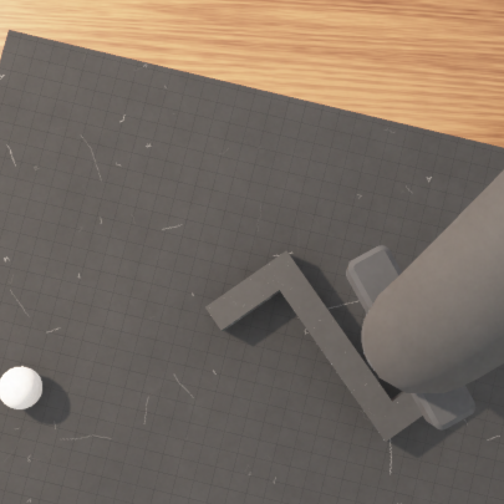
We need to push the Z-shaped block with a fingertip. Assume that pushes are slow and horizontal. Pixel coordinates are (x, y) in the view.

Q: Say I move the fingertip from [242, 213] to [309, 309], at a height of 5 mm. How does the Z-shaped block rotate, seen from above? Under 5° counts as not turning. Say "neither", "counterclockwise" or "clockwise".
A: neither
